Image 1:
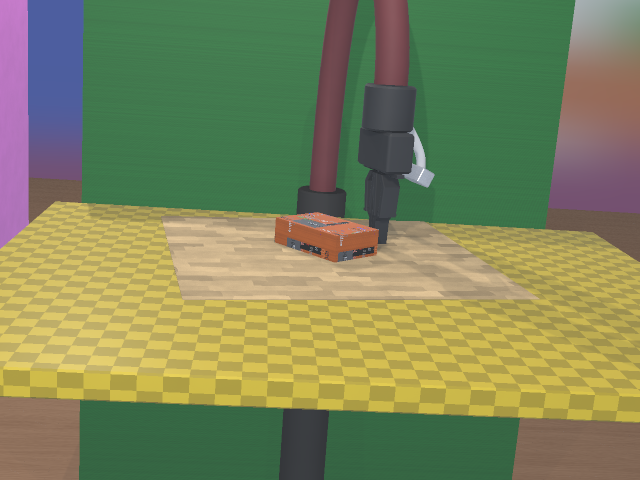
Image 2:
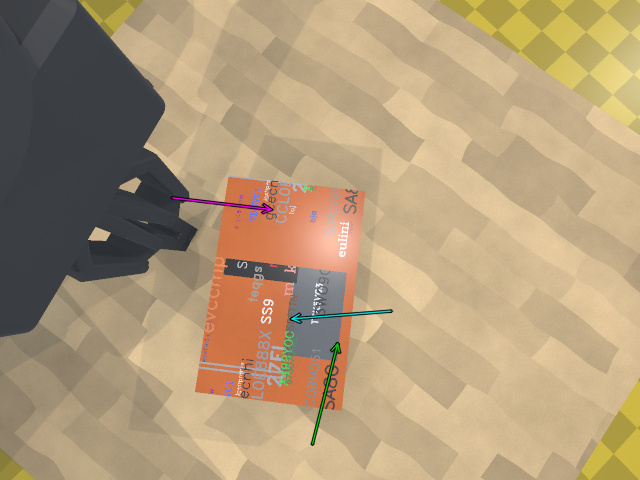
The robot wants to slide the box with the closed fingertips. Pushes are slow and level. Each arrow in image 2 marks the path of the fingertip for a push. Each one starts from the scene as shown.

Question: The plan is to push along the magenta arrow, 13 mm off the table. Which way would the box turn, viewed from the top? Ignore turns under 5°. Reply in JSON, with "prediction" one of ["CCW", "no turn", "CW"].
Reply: {"prediction": "CW"}

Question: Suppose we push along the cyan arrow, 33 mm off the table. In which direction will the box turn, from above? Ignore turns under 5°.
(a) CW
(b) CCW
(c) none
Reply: a
